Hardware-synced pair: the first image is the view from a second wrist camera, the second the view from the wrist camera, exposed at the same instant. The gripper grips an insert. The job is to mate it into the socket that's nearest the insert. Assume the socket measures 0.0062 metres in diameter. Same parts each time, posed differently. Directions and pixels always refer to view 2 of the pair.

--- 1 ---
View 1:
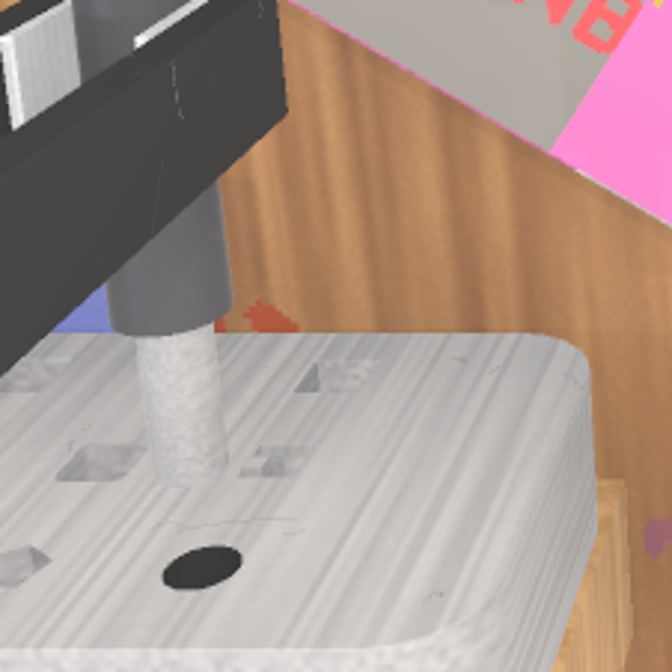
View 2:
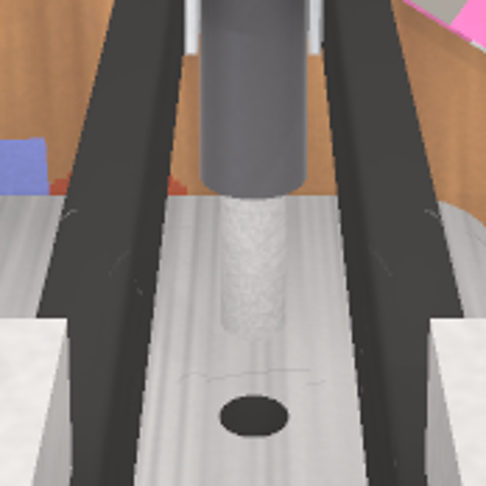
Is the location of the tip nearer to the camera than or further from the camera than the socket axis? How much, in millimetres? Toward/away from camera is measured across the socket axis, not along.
further, 0.2 mm
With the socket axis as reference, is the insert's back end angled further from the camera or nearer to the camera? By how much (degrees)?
0.0°
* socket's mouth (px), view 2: (253, 416)
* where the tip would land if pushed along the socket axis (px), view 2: (253, 414)

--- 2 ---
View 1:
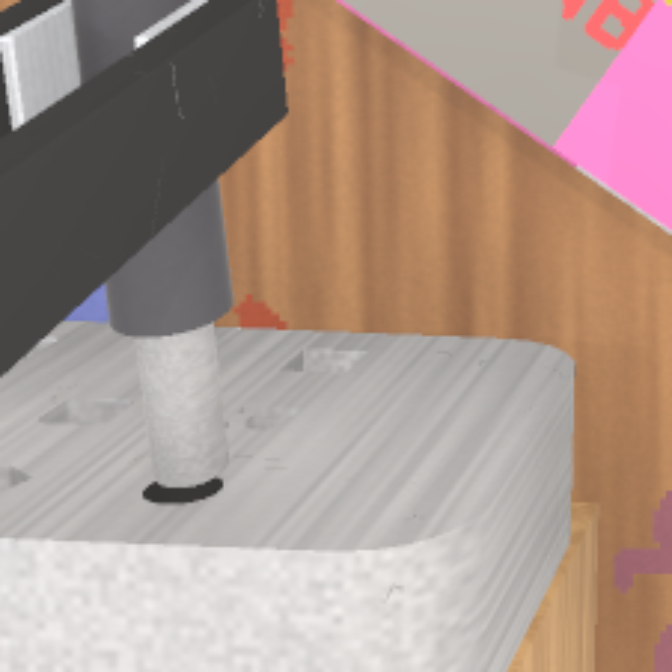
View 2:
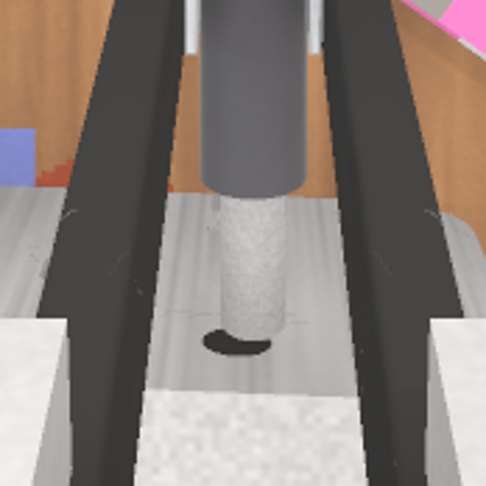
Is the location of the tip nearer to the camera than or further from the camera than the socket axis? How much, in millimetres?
nearer, 1.6 mm
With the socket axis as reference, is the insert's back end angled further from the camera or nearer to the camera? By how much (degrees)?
nearer, 9.6°
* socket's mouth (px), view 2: (237, 341)
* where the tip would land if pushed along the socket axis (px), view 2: (252, 349)

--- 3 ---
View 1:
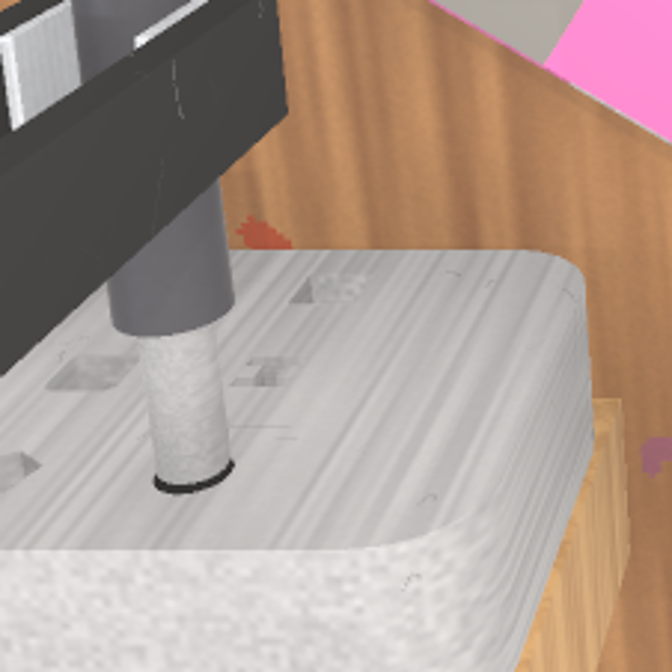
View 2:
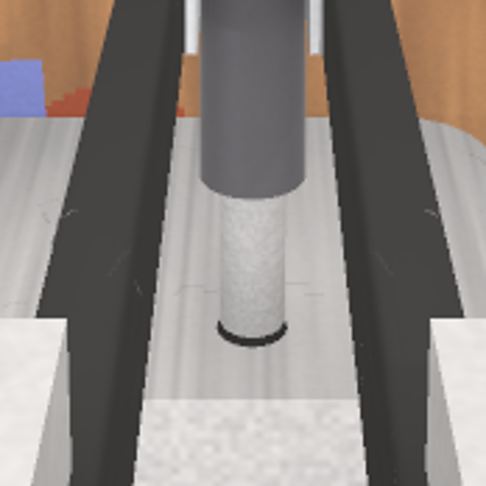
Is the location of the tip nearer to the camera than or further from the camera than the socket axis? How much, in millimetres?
further, 0.2 mm
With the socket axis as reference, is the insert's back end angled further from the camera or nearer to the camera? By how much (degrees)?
0.0°
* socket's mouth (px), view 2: (252, 326)
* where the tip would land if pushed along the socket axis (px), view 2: (252, 325)

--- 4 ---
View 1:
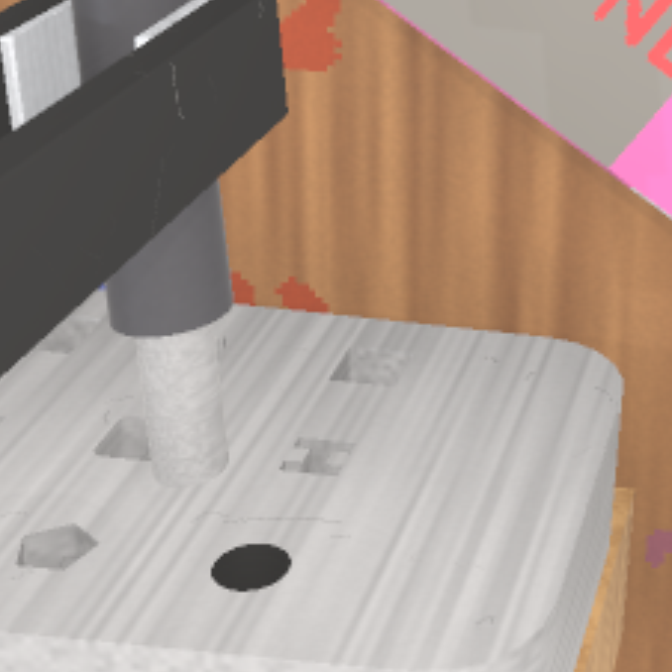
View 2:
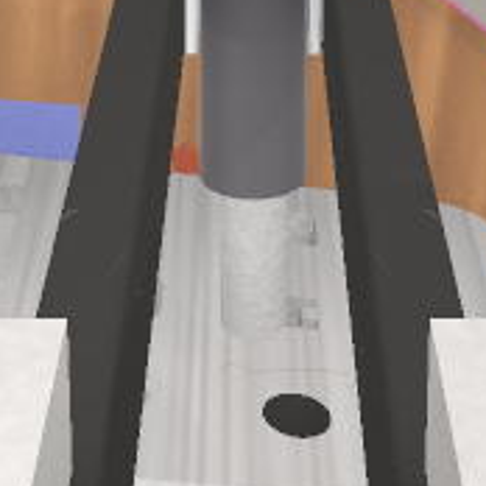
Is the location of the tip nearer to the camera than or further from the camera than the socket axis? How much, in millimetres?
nearer, 0.5 mm
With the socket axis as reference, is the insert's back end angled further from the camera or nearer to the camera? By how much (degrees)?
further, 1.0°
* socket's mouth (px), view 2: (297, 415)
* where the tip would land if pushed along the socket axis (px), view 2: (241, 409)
